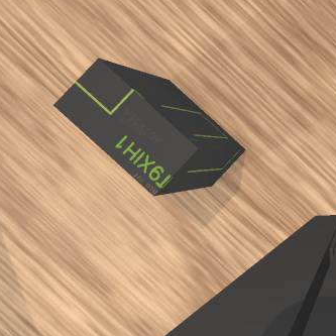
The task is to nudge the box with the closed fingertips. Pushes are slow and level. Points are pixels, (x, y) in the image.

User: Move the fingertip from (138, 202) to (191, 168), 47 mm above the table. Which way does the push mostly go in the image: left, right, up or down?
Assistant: right

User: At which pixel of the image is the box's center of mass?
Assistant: (162, 130)

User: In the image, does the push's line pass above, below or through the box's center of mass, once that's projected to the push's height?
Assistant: Below it

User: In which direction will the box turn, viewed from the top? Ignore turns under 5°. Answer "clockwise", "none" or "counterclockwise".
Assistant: counterclockwise
